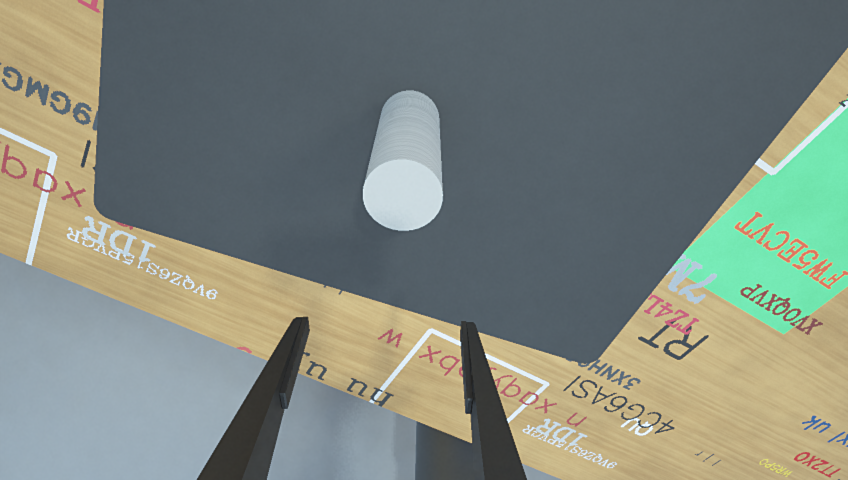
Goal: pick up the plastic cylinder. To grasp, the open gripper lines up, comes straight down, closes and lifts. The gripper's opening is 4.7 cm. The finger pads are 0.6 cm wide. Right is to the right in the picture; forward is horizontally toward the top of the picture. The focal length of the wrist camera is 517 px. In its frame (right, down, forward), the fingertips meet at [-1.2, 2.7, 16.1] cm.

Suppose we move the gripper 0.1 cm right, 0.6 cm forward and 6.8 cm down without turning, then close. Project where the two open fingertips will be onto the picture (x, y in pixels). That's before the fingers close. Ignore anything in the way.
[341, 202] and [454, 205]

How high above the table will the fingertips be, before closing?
10.1 cm

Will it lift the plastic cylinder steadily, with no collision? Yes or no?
No
